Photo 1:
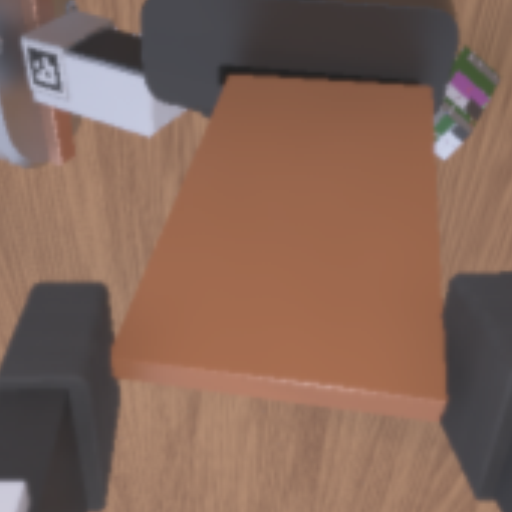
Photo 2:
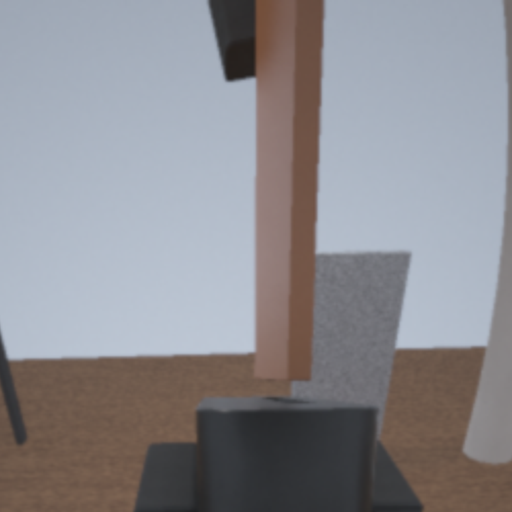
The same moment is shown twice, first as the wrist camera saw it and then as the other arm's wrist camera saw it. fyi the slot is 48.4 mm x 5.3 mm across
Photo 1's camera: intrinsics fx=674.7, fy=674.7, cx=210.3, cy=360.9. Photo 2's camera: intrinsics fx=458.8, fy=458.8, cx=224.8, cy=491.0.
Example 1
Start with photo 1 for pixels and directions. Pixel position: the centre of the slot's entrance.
x=316, y=83
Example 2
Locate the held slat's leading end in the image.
x=327, y=89
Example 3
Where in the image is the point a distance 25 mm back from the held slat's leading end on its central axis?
x=317, y=140
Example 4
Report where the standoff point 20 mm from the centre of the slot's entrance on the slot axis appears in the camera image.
x=310, y=122
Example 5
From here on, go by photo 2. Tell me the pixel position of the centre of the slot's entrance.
x=281, y=399
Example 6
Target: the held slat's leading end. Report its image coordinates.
x=276, y=379
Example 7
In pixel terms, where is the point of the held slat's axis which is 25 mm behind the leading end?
x=278, y=262
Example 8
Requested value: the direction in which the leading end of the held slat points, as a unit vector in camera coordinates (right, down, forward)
[0.01, 0.97, 0.25]
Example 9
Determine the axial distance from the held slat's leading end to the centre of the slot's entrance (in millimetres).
4.5
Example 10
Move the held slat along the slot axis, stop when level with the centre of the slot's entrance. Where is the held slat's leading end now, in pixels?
x=276, y=399
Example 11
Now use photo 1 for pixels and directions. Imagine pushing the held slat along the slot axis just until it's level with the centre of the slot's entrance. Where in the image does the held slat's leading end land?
x=328, y=81
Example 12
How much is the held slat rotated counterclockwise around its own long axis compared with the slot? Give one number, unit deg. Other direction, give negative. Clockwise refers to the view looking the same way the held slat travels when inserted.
+2
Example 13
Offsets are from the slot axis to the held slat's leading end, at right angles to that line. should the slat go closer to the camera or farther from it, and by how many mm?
farther from the camera, 0.8 mm
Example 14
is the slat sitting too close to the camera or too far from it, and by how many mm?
too close to the camera, 0.8 mm
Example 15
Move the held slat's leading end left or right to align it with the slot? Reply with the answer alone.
Left
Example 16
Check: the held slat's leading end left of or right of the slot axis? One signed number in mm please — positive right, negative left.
+2.8
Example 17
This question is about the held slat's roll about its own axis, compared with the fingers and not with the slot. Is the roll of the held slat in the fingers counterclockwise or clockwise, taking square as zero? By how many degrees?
1° counterclockwise
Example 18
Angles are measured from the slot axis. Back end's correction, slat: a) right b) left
a
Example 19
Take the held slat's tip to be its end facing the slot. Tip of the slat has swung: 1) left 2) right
2
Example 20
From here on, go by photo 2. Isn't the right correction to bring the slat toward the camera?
Yes
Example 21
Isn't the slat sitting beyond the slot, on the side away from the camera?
Yes
